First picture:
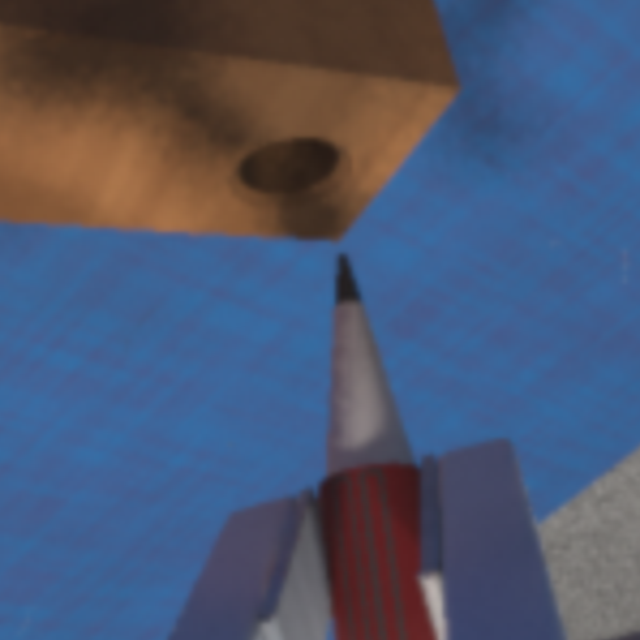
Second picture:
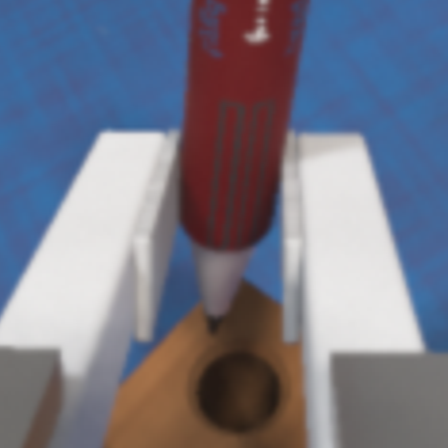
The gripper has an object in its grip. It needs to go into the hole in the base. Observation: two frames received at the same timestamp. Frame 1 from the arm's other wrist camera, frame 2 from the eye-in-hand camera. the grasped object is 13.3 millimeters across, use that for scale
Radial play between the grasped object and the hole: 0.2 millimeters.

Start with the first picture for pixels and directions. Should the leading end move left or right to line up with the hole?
Left
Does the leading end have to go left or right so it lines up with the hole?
Left
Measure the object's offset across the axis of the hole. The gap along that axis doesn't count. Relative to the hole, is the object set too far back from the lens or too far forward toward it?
Too far back from the lens, 2 mm.
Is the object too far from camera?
Yes
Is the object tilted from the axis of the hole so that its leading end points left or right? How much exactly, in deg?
5 degrees right
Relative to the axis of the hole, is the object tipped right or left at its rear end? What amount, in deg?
5 degrees left
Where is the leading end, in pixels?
(342, 256)
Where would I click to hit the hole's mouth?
(291, 175)
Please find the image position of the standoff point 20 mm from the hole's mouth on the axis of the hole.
(320, 305)
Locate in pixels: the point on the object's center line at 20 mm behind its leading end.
(361, 399)
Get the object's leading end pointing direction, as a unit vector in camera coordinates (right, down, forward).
[-0.14, -0.90, 0.42]
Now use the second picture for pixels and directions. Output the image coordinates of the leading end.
(212, 331)
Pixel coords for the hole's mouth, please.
(238, 386)
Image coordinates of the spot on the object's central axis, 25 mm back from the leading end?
(223, 235)
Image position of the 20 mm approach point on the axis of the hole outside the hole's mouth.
(236, 320)
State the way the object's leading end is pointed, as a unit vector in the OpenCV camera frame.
[-0.08, 0.76, 0.65]
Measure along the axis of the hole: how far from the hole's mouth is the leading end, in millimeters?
13 mm
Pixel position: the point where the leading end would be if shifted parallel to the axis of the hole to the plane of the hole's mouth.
(214, 372)
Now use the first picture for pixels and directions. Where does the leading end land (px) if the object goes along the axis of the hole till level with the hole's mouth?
(323, 174)
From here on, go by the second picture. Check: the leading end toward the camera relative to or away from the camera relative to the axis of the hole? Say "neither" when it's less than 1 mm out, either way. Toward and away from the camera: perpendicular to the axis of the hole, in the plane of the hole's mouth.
Away
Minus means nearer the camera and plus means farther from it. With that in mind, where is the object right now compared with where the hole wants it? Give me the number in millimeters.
+2 mm
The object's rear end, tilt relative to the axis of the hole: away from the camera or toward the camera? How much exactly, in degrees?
1 degree away
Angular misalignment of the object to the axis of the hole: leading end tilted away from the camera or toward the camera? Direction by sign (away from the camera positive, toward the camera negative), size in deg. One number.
-1
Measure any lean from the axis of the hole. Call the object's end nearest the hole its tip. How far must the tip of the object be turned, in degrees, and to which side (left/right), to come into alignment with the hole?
5 degrees, right
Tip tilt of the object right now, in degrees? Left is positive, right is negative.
+5°
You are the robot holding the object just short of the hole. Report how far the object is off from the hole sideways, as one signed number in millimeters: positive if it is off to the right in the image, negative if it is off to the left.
-4 mm
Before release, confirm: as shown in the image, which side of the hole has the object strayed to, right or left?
Left
